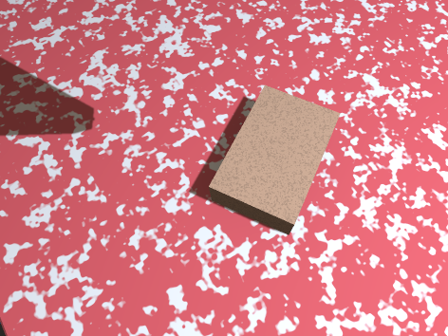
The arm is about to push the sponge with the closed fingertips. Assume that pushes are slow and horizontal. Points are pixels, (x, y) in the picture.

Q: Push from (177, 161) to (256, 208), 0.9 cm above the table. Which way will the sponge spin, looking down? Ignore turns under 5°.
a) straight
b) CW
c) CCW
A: c
